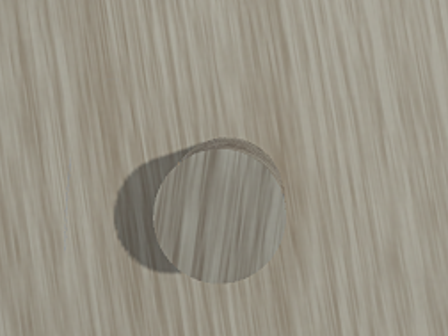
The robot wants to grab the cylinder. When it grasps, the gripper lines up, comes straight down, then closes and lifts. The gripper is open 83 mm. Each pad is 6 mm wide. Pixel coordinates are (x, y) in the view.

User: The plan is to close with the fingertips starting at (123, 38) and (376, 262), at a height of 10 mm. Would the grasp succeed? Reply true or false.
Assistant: false
